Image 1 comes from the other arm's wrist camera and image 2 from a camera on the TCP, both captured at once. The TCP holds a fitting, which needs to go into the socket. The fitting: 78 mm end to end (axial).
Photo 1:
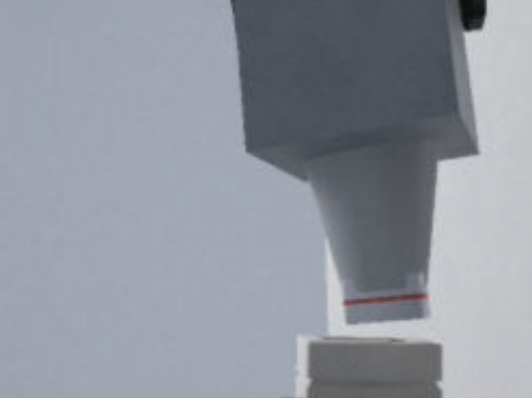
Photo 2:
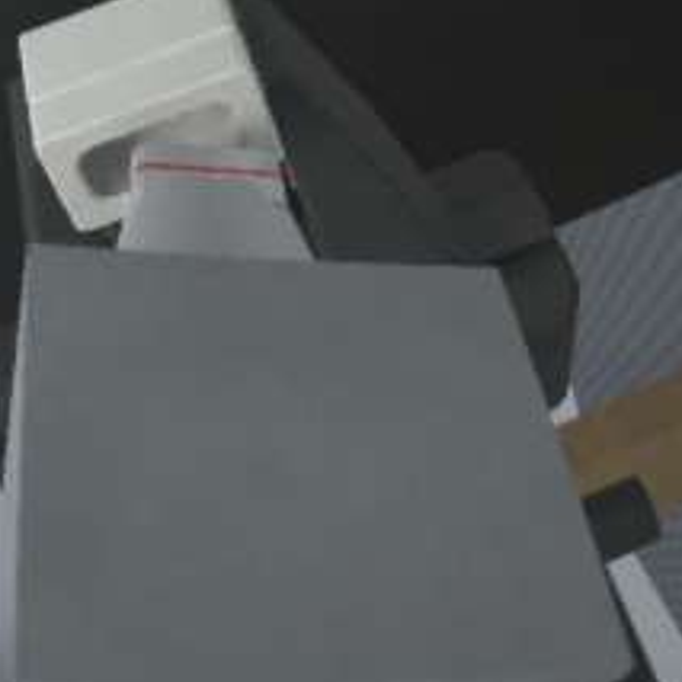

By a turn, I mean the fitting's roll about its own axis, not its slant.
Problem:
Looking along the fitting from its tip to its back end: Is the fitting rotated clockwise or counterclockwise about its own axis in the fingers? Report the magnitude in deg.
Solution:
counterclockwise, 17 degrees
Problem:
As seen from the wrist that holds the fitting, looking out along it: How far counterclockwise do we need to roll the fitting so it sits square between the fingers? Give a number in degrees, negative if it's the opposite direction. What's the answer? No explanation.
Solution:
17
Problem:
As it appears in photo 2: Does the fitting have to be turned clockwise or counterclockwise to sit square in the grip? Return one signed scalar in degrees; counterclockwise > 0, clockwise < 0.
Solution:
17
